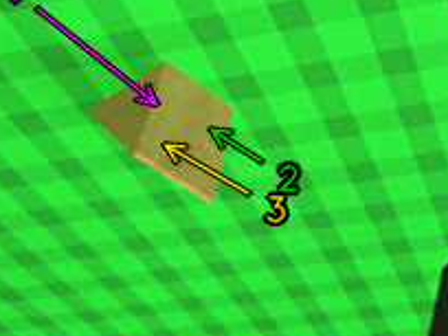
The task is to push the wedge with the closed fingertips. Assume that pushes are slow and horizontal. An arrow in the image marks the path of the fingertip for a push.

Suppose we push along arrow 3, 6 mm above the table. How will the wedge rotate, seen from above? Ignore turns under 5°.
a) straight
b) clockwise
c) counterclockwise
b
